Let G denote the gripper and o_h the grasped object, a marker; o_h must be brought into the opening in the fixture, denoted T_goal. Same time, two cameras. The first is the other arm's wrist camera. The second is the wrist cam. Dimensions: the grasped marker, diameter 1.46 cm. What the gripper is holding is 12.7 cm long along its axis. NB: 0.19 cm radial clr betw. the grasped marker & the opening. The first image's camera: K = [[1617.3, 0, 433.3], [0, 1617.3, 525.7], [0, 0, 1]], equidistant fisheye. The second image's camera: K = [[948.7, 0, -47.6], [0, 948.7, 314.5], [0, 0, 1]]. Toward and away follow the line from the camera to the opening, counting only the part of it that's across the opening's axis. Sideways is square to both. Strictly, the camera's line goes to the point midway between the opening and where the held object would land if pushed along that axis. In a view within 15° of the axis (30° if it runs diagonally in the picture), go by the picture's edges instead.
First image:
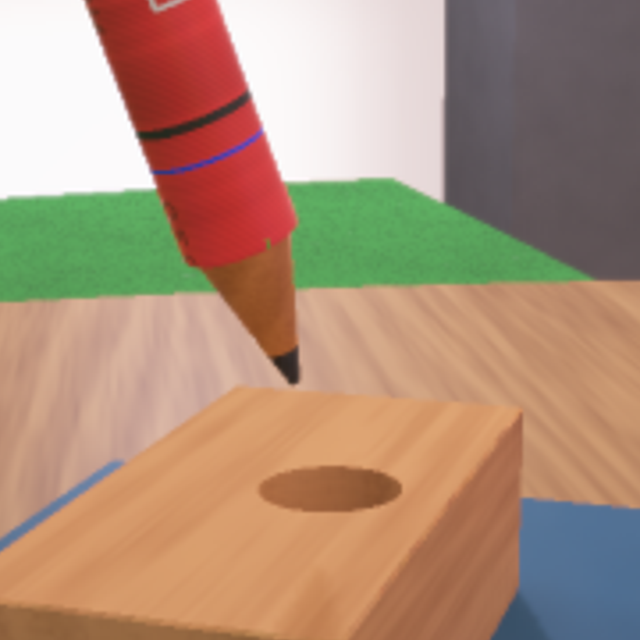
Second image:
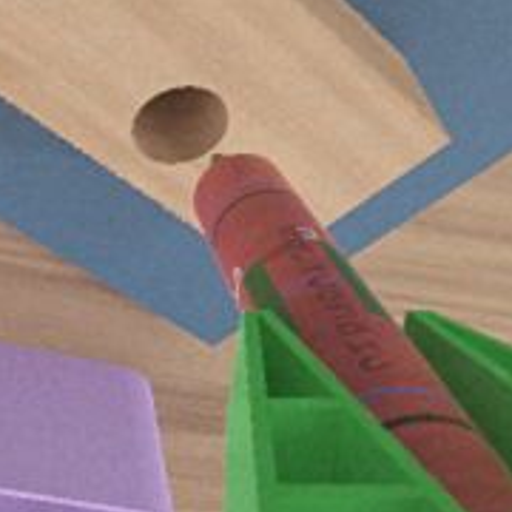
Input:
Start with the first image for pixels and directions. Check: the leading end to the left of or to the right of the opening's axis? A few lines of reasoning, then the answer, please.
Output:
Leading end at (294, 382), opening at (330, 488)
Gap along the axis ≈ 13.4 mm
Pushed straight in, it lands at (296, 483)
Its miss has a component of 33.3 px to the left
Scale that way ≈ 7.83 px/mm
Offset = 33.3 / 7.83 = 4.3 mm
Final answer: left
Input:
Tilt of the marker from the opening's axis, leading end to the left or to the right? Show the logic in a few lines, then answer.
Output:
Leading end at (294, 382)
30 mm back along its center line: (213, 167)
If it were straight, that would be at (292, 144)
The difference has a component of 77.7 px to the left
At about 8.32 px/mm, that's 77.7 / 8.32 = 9.3 mm
Its rear end leans asin(9.3 / 30) = 18° that way, so its leading end points to the right
Final answer: right
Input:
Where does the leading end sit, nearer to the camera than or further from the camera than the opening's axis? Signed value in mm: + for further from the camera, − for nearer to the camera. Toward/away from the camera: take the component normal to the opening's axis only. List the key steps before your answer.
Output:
The first image: leading end at (294, 382), opening at (330, 488)
The second image: leading end at (215, 157), opening at (179, 126)
Let g be the gap along the axis, d the offset away from the first image's camera, and s the offset to the right in the first image
s ≈ -4.3 mm
In the first image it looks 13.4 mm out along the axis: 0.95 g + 0.32 d = 13.4
In the second image it looks 4.6 mm across the axis (right is positive): 0.75 d - 0.66 s = 4.6
Solving: g = 13.3 mm, d = 2.3 mm
Final answer: 2.3
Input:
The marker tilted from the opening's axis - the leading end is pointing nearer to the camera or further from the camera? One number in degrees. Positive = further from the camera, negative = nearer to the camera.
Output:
10
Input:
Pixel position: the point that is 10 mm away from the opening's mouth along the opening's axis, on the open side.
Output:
(329, 412)
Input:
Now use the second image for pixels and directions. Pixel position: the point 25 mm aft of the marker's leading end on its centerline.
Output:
(245, 207)
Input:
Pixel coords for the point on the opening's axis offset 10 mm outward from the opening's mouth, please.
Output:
(188, 159)
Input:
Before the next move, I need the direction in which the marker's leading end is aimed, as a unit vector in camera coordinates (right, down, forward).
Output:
[0.06, -0.46, 0.89]
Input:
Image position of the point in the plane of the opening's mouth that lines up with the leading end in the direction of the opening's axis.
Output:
(202, 112)
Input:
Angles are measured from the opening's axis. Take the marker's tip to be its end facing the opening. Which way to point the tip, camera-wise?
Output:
Toward the camera.
